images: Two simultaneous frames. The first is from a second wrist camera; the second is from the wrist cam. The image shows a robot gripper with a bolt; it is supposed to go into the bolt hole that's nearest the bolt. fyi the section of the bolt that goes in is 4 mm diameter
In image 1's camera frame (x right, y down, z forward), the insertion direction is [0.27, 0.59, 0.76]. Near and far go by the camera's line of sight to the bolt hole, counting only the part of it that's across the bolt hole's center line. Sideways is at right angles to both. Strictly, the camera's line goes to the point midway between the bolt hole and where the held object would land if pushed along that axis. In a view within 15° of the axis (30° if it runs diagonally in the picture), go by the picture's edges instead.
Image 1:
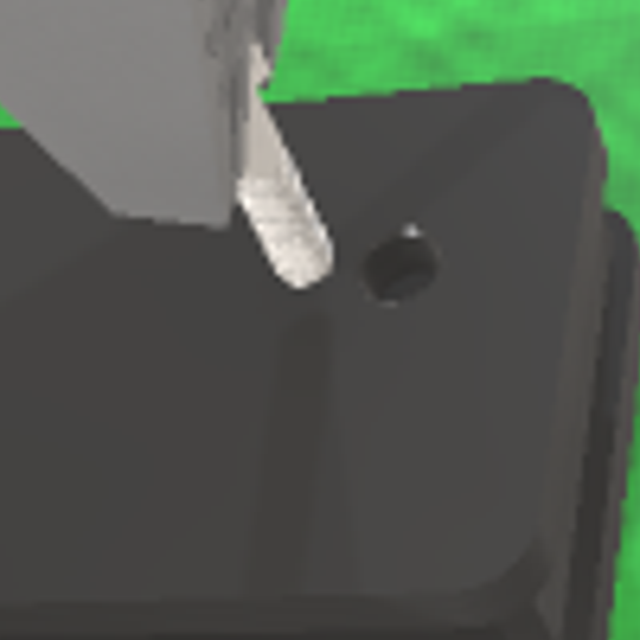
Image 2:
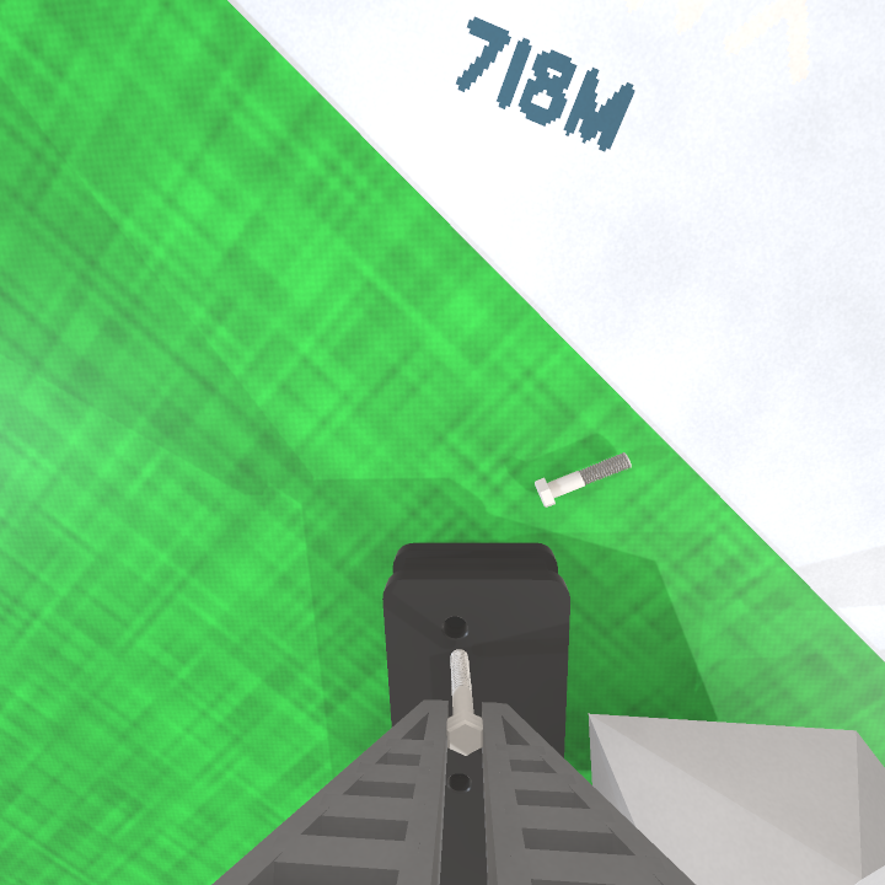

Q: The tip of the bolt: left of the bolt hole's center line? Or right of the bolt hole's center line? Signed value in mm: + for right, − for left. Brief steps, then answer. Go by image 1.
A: Tip at (305, 261), bolt hole at (398, 265)
Gap along the axis ≈ 2.0 mm
Pushed straight in, it lands at (316, 280)
Its miss has a component of 80.6 px left
Scale that way ≈ 15.19 px/mm
Offset = 80.6 / 15.19 = 5.3 mm
=> -5.3
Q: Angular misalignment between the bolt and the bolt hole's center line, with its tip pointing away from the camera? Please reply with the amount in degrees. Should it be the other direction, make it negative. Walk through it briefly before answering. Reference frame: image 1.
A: Tip at (305, 261)
10 mm back along its center line: (259, 168)
If it were straight, that would be at (252, 160)
The difference has a component of 9.9 px towards the camera
At about 11.01 px/mm, that's 9.9 / 11.01 = 0.9 mm
Its back end leans asin(0.9 / 10) = 5° that way, so its tip points away from the camera
=> 5
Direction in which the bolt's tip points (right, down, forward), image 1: [0.22, 0.53, 0.82]
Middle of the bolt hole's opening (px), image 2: (455, 628)
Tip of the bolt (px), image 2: (459, 656)
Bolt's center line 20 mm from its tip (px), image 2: (464, 731)
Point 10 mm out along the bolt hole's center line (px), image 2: (453, 660)
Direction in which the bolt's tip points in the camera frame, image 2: [-0.01, -0.17, 0.99]
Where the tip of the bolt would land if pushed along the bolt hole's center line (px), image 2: (459, 650)
